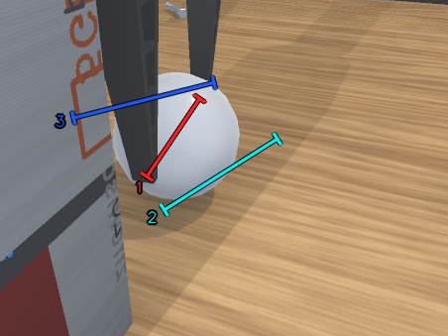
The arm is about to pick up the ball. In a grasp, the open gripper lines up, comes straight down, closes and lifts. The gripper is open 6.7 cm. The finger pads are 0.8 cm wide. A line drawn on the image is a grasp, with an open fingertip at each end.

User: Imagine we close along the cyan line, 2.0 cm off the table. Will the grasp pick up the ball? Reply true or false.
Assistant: false
